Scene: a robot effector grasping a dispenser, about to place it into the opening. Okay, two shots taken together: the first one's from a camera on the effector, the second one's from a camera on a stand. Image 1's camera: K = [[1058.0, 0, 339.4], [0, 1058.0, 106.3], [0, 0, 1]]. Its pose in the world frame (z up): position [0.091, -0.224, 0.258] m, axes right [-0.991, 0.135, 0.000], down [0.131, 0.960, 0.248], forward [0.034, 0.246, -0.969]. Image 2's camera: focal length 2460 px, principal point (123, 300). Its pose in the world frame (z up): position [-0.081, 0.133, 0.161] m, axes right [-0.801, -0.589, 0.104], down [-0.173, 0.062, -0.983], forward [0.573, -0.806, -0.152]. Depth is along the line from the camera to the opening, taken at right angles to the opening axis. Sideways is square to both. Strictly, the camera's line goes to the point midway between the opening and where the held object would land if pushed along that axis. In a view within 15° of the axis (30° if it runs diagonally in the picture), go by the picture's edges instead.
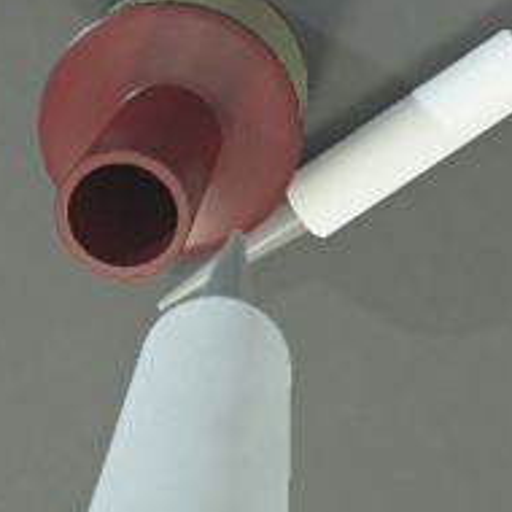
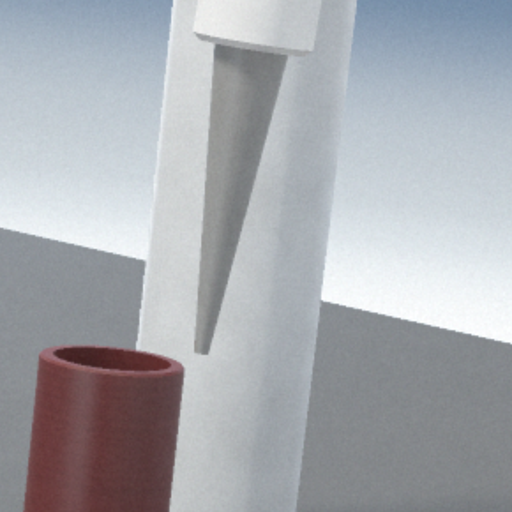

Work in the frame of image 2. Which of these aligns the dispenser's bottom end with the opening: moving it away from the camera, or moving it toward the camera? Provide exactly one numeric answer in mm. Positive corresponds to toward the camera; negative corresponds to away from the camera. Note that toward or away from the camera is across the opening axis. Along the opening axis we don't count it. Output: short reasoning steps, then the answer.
Image 2: tip at (201, 353), opening at (112, 358)
Image 1: tip at (237, 235), opening at (122, 215)
Let g be the gap along the axis, d the offset away from image 2's camera, and s the offset to the right in image 2
s ≈ 13.1 mm
In image 2 it looks 2.2 mm out along the axis: 0.98 g + 0.18 d = 2.2
In image 1 it looks 17.3 mm across the axis (right is positive): -0.96 d + 0.3 s = 17.3
Solving: g = 4.8 mm, d = -13.9 mm
So: -13.9
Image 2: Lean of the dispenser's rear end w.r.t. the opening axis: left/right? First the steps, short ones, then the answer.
Tip at (201, 353)
50 mm back along its center line: (257, 15)
If it were straight, that would be at (238, 13)
The difference has a component of 18.3 px right
At about 6.95 px/mm, that's 18.3 / 6.95 = 2.6 mm
Its rear end leans asin(2.6 / 50) = 3° that way, so its tip points left
So: right
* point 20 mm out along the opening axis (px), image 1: (95, 263)
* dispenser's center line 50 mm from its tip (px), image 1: (213, 381)
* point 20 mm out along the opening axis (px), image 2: (126, 230)
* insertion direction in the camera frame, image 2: [-0.10, 0.98, 0.15]
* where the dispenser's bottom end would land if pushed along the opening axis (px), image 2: (197, 385)
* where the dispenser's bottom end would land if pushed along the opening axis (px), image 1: (240, 224)
